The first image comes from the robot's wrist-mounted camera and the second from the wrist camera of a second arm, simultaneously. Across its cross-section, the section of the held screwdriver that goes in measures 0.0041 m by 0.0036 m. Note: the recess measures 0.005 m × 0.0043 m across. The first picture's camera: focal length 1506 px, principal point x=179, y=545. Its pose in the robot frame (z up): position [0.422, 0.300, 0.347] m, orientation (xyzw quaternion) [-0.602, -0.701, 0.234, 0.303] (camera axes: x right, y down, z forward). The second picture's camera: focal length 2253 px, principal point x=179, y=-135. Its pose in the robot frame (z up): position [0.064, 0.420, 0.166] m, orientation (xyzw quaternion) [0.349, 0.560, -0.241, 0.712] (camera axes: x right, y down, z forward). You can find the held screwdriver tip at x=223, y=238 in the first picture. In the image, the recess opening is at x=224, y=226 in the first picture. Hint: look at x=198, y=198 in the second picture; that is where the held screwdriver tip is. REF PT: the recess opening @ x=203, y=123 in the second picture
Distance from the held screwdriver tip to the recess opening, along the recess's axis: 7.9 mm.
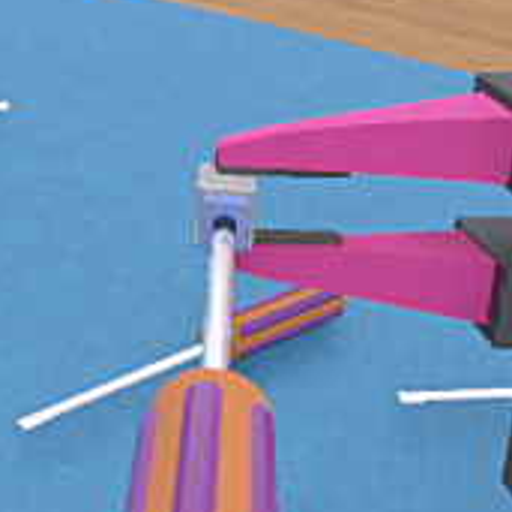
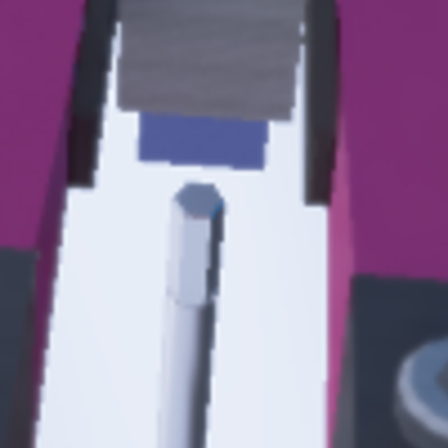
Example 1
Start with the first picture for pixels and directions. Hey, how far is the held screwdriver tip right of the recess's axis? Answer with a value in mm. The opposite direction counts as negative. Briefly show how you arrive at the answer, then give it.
Tip at x=223, y=238, recess at x=224, y=226
Gap along the axis ≈ 7.9 mm
Pushed straight in, it lands at x=224, y=226
Its miss has a component of 0.0 px left
Scale that way ≈ 5.31 px/mm
Offset = 0.0 / 5.31 = 0.0 mm
=> 0.0
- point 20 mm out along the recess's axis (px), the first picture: x=221, y=258
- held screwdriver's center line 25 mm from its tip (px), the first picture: x=220, y=281
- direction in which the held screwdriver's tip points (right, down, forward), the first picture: [0.05, -0.46, 0.88]
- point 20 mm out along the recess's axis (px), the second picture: x=190, y=304
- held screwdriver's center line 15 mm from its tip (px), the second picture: x=189, y=327
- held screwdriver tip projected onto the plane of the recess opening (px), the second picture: x=203, y=123
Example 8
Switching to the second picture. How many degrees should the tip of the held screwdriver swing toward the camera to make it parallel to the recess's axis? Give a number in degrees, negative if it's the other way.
0
